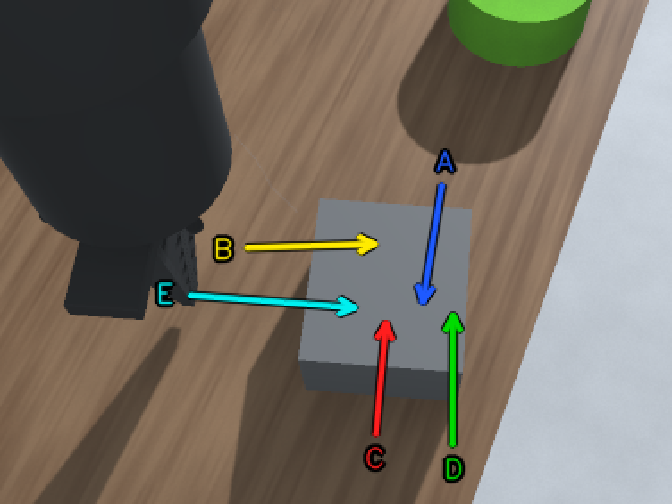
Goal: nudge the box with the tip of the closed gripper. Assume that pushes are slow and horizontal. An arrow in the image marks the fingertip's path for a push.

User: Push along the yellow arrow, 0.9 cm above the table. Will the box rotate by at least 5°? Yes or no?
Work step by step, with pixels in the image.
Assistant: The push goes from (246, 247) to (374, 244).
In the image, it goes mostly right.
The center of mass is at (388, 300). Projected to the push's height, it's at (388, 305).
The push's line passes above the center of mass.
Pushing right, above the center of mass, turns it clockwise.
Answer: Yes
